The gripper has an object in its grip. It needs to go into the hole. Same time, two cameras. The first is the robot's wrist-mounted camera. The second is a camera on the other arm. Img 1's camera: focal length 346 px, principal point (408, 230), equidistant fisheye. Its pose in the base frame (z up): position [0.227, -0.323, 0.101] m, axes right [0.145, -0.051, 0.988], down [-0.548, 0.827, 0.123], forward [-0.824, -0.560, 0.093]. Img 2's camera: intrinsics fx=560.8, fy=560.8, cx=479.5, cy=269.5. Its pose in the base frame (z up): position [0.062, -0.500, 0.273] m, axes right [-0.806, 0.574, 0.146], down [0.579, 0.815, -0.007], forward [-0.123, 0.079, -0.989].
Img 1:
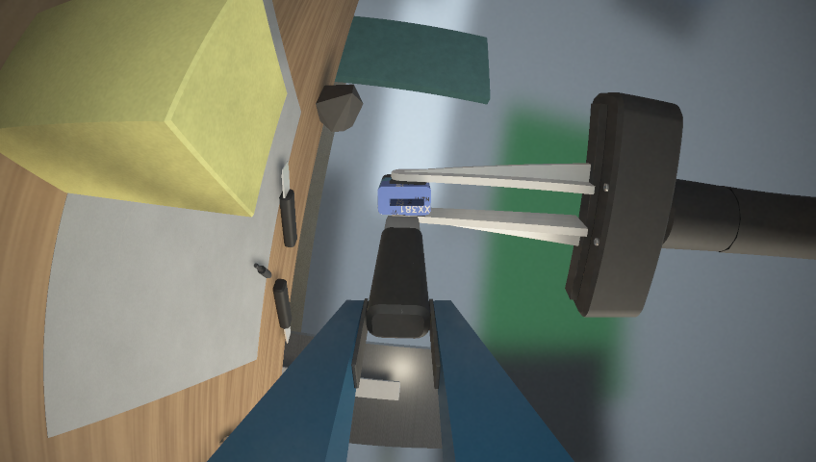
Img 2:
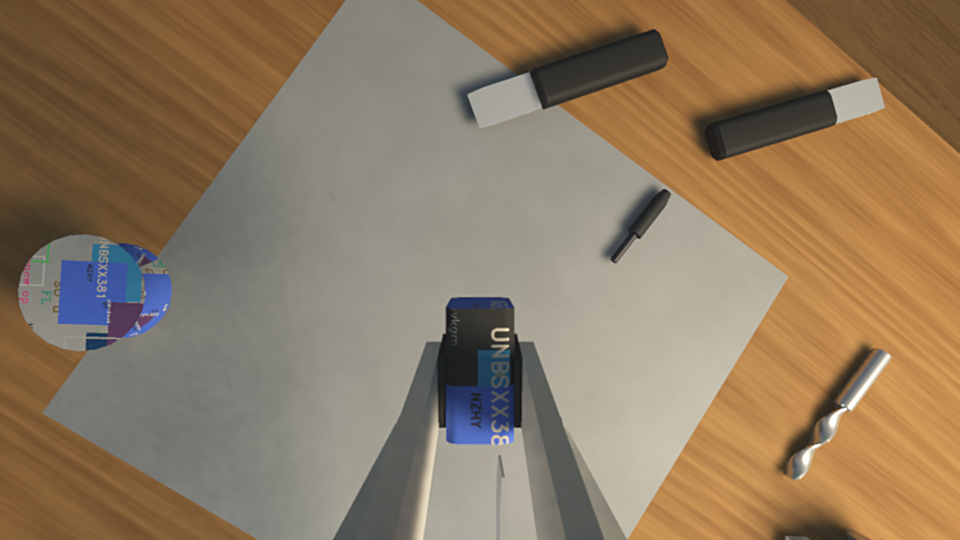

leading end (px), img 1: (402, 216)
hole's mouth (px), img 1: (406, 202)
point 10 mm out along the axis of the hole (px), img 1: (406, 207)
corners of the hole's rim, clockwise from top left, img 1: (389, 198), (424, 198), (424, 205), (389, 205)
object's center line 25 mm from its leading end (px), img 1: (402, 232)
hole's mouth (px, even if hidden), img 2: (483, 426)
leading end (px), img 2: (501, 465)
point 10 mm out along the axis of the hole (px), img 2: (483, 461)
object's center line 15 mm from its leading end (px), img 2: (501, 517)
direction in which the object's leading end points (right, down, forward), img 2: [0.00, -1.00, -0.04]
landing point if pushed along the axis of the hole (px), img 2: (501, 424)
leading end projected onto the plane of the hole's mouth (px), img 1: (403, 210)

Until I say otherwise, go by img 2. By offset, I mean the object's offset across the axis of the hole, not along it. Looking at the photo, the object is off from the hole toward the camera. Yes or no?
No

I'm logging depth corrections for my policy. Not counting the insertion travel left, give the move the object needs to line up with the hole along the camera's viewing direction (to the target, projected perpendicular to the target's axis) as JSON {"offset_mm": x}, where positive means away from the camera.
{"offset_mm": -2}

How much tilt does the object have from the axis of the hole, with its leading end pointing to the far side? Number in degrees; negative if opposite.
+0.4

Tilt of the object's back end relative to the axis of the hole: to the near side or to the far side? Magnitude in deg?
0.4° to the near side

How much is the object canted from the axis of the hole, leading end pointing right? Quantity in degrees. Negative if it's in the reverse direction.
0.0

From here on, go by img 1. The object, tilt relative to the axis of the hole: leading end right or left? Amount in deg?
0.4° left

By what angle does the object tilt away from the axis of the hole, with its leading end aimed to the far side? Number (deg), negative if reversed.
+0.1

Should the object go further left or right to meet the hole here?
right

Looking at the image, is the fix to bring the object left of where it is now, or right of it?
The fix is to bring it right.
